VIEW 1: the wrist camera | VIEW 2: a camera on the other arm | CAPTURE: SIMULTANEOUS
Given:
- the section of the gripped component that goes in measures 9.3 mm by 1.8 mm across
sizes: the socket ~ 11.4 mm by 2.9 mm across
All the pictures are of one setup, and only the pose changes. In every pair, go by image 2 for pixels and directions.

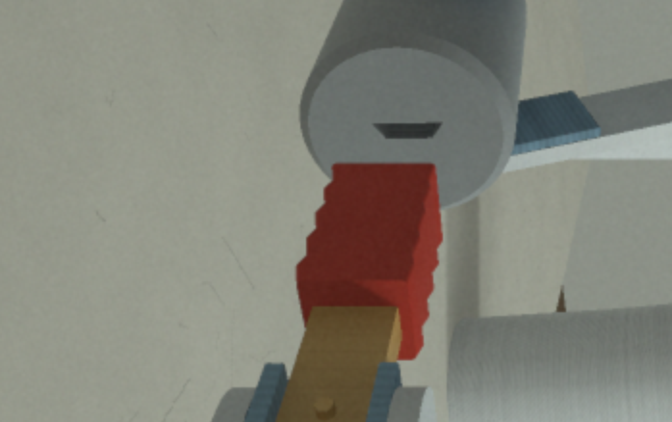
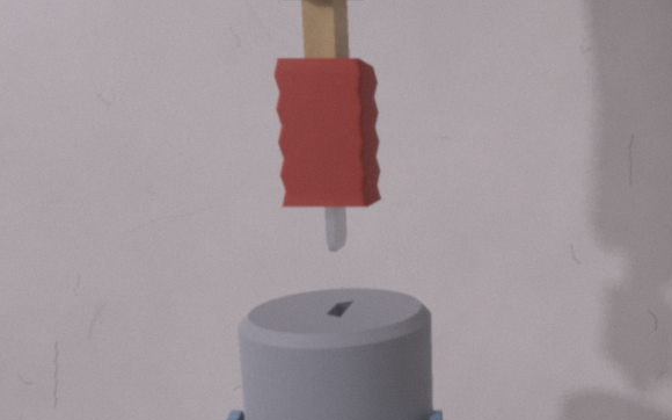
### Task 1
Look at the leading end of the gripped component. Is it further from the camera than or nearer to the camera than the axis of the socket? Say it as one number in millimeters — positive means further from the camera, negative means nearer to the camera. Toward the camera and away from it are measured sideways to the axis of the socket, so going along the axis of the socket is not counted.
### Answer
0.0
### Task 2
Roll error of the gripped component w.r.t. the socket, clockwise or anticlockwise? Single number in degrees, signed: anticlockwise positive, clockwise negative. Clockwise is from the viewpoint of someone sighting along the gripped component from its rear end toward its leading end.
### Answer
0
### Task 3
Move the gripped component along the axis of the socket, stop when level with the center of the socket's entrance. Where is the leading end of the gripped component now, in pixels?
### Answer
(339, 308)

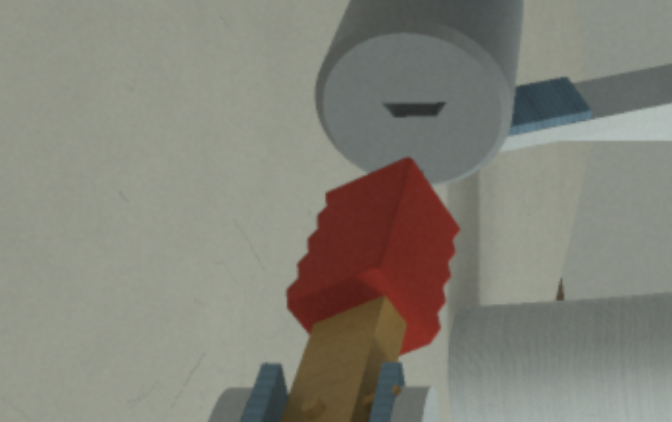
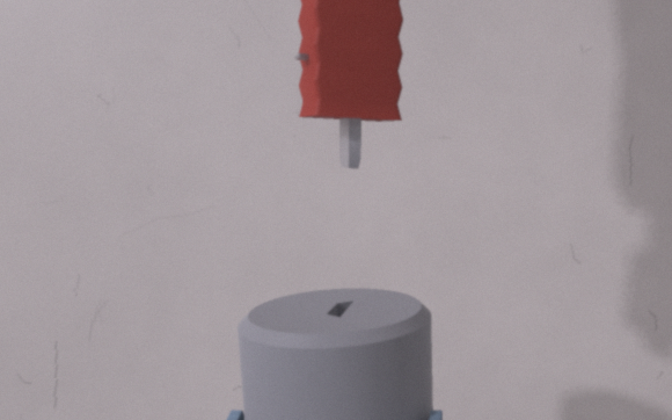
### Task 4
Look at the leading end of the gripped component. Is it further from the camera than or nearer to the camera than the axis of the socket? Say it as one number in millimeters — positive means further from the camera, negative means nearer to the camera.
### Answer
-2.8
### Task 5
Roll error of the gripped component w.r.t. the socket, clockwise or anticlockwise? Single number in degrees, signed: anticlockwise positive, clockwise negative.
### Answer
26
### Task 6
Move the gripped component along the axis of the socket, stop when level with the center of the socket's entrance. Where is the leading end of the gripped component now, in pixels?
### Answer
(355, 311)
